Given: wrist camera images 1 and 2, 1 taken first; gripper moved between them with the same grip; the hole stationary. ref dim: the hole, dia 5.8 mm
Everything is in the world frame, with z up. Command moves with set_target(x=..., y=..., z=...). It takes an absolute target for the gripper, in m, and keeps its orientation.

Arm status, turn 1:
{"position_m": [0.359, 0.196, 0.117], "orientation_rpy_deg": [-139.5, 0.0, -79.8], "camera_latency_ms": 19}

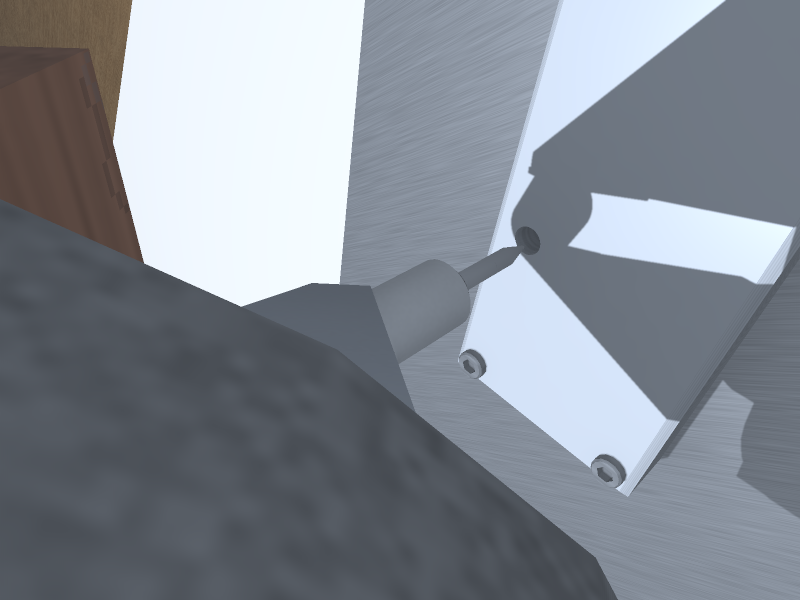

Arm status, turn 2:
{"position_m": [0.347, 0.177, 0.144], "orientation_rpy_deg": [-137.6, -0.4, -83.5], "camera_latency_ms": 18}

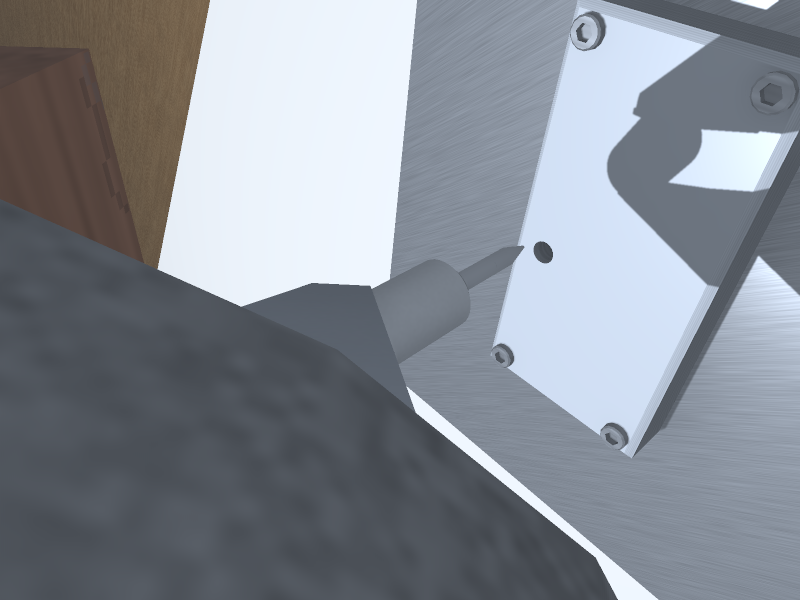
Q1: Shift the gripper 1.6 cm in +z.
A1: set_target(x=0.347, y=0.177, z=0.160)
